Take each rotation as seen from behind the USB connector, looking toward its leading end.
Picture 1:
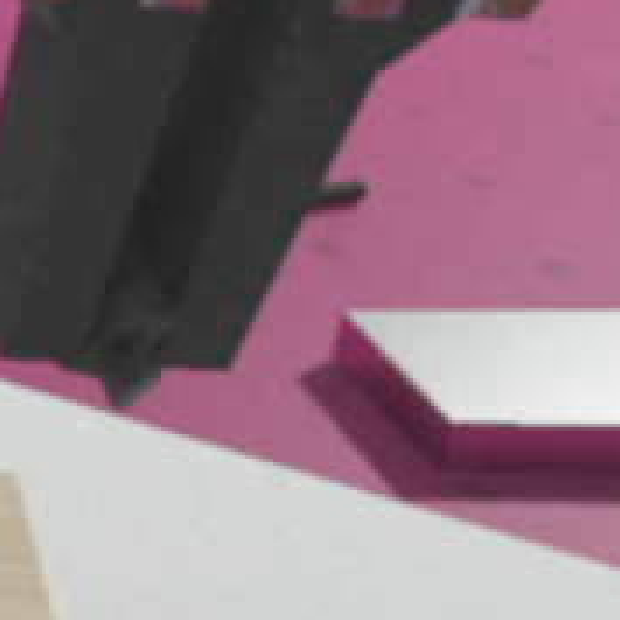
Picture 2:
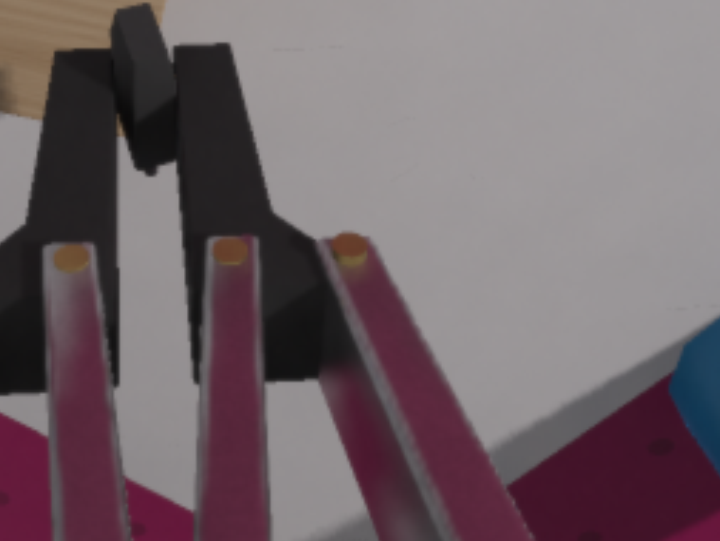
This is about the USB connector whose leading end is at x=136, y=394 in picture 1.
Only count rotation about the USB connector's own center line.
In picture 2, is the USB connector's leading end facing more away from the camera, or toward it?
away
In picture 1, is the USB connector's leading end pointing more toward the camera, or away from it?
toward
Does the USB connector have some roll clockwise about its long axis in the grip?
no
